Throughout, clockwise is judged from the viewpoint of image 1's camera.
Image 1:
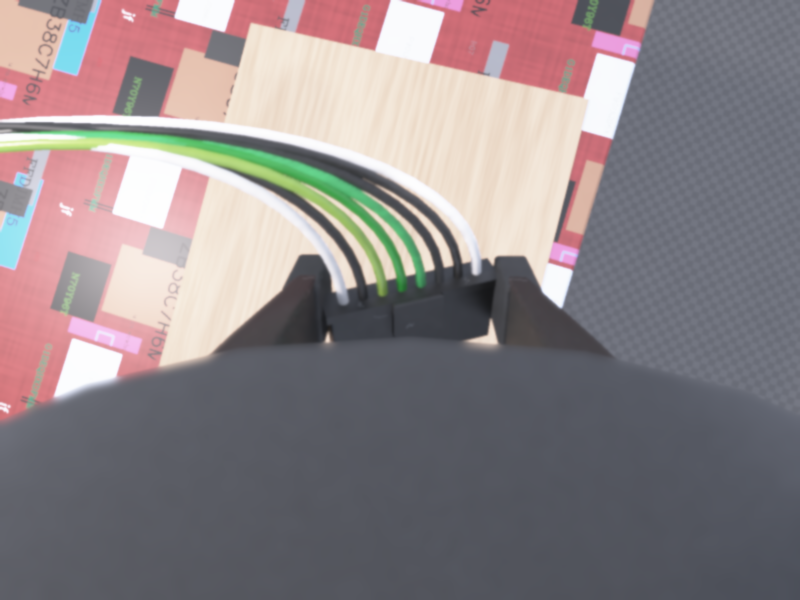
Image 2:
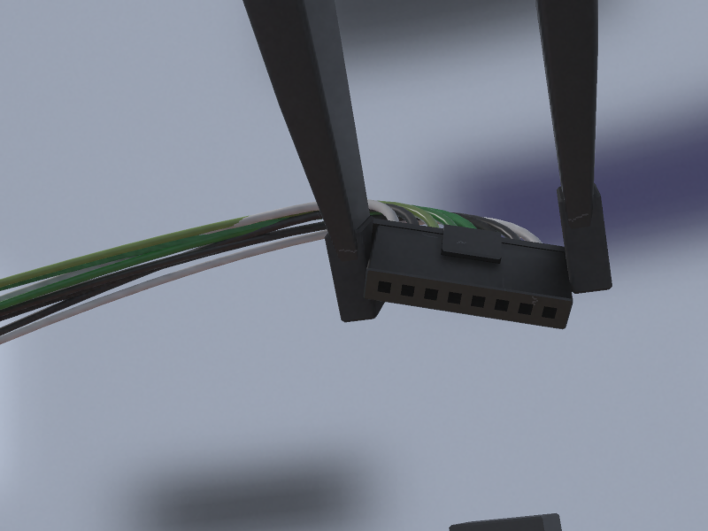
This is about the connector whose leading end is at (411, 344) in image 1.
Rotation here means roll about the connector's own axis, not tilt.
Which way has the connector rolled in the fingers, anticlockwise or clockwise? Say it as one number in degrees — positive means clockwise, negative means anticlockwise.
-19
